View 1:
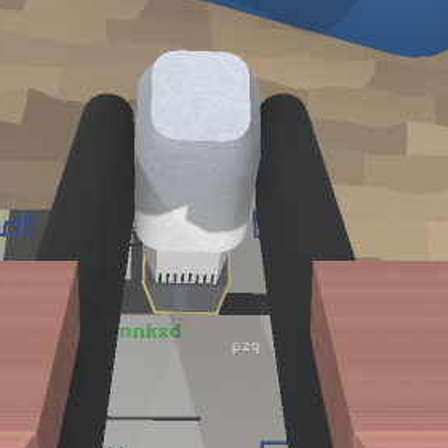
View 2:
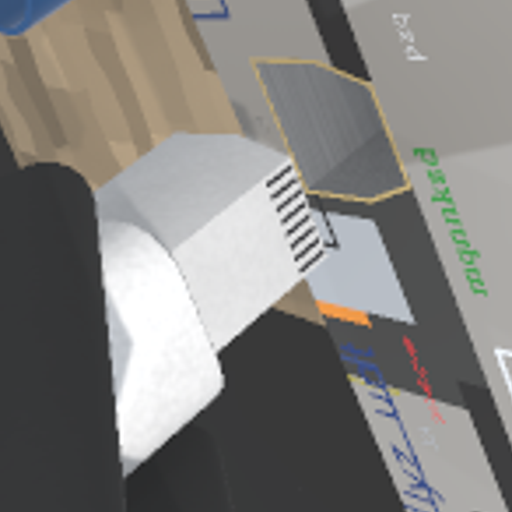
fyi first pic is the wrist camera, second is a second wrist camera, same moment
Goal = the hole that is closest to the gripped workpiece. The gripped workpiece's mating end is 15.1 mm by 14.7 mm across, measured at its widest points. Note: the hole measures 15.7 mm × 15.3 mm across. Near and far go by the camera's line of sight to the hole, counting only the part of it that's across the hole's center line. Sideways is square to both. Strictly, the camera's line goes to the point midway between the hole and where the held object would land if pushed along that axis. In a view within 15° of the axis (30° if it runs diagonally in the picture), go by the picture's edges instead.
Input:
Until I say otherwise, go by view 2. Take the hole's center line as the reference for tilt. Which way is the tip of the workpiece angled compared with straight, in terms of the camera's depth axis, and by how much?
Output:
Away from the camera, 6°

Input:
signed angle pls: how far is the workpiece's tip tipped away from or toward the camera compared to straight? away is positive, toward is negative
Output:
+6°

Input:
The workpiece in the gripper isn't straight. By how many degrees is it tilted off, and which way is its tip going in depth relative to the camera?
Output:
6°, tip away from the camera

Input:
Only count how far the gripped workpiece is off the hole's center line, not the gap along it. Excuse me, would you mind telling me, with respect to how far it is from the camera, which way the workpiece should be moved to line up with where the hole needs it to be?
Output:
Farther from the camera

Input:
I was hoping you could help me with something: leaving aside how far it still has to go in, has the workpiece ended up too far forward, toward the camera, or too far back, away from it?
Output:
forward
